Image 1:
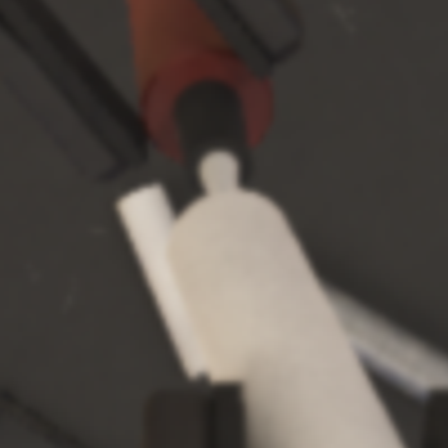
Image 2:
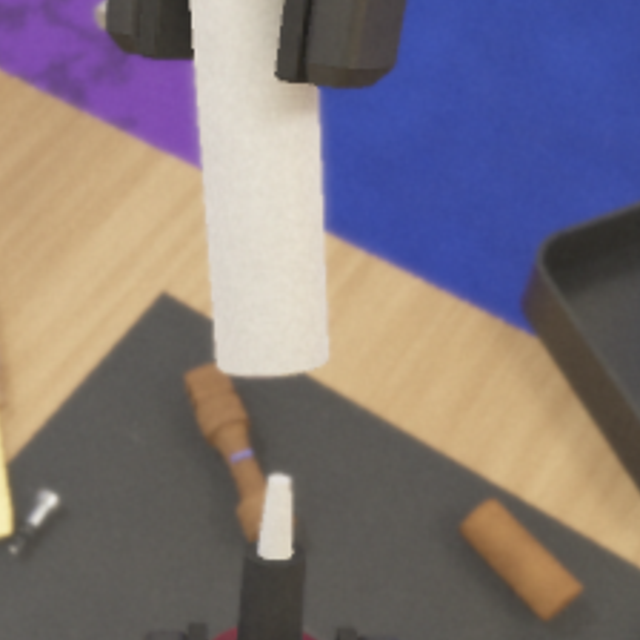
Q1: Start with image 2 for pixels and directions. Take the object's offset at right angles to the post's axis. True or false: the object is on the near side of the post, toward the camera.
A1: True
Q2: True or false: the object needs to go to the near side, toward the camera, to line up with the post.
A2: False
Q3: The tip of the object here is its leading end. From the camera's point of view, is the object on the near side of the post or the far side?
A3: The near side.
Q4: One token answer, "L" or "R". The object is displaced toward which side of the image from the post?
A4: L
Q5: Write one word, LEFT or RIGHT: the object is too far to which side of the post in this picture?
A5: LEFT
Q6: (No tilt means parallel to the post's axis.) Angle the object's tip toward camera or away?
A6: away
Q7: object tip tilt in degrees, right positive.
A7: 7
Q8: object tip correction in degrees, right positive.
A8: -7
